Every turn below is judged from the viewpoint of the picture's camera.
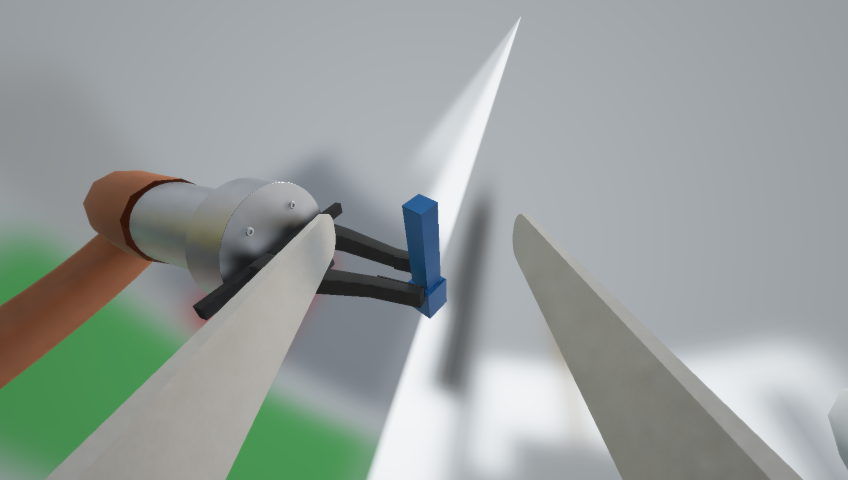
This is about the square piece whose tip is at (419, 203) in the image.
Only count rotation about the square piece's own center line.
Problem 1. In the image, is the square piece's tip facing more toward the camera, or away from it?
toward
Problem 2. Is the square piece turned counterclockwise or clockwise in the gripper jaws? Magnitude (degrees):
20° clockwise
